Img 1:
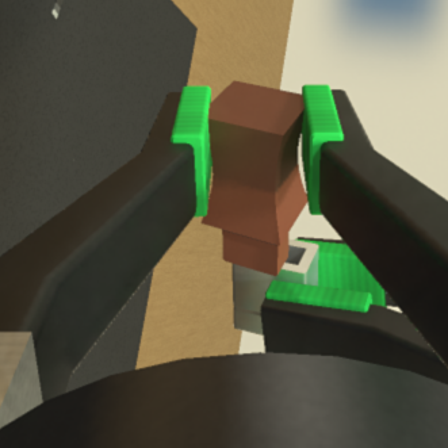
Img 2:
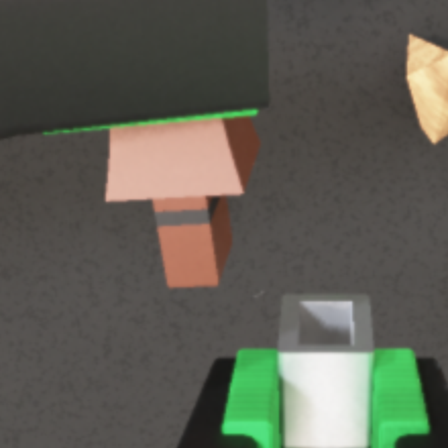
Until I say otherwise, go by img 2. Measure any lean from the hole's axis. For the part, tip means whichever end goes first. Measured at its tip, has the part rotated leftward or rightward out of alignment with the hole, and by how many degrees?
Rightward, 5°
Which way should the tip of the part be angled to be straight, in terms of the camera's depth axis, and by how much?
Toward the camera, 3°
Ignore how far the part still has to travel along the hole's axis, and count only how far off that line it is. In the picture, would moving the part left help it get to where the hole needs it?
No
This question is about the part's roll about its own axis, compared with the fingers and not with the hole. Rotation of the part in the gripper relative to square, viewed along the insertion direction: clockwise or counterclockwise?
Clockwise
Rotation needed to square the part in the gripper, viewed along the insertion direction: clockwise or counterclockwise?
Counterclockwise
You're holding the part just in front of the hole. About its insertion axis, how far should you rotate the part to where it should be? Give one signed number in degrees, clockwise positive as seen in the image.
-4°
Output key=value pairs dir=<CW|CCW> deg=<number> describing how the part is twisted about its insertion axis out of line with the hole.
dir=CW deg=4
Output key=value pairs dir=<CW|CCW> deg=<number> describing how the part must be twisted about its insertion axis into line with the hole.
dir=CCW deg=4
